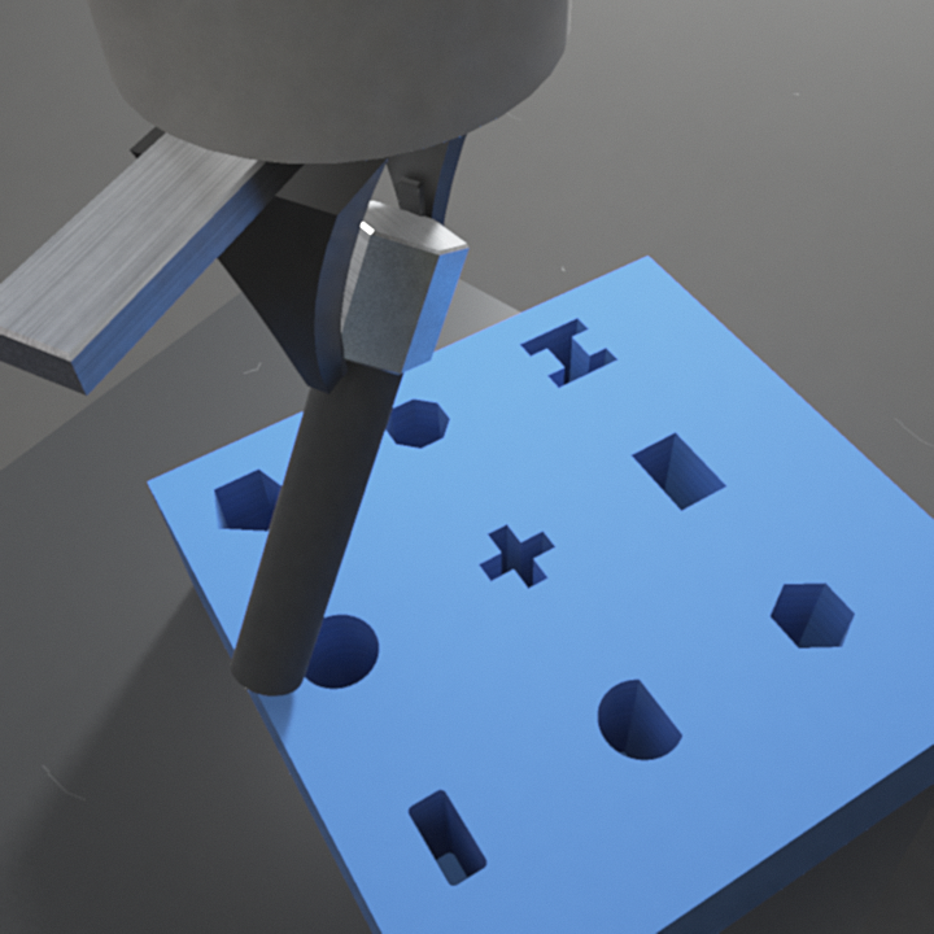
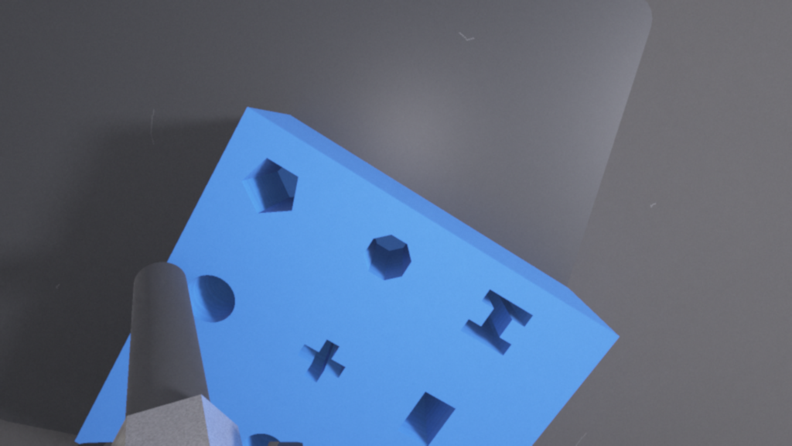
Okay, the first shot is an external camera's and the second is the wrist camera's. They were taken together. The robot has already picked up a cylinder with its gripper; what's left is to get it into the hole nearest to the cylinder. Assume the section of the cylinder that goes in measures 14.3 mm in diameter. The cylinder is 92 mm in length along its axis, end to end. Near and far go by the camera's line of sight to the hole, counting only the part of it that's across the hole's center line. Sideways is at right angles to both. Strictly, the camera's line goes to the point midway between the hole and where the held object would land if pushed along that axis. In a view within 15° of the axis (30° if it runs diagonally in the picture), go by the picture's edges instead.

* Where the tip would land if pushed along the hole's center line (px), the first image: (270, 686)
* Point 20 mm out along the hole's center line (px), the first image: (323, 599)
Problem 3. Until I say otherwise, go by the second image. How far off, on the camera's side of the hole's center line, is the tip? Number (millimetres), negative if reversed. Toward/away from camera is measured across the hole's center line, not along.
-6.1
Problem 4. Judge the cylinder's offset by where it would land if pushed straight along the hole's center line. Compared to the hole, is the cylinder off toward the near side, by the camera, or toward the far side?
Toward the far side, 6.1 mm.
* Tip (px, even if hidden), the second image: (160, 281)
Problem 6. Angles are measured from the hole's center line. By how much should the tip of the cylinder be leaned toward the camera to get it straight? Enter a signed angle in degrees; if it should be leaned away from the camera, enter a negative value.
24°
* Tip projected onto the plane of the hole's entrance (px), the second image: (169, 276)
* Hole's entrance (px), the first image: (337, 650)
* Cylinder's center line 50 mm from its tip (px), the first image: (334, 453)
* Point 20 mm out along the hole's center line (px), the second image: (176, 326)
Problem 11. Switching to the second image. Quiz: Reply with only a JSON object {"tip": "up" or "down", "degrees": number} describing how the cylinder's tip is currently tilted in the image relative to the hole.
{"tip": "up", "degrees": 23}
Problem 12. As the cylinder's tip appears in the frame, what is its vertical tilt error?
Tip tilted up
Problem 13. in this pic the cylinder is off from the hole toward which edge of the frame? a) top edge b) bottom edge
a
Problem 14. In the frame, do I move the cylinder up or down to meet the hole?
down
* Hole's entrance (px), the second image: (210, 299)
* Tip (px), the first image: (266, 674)
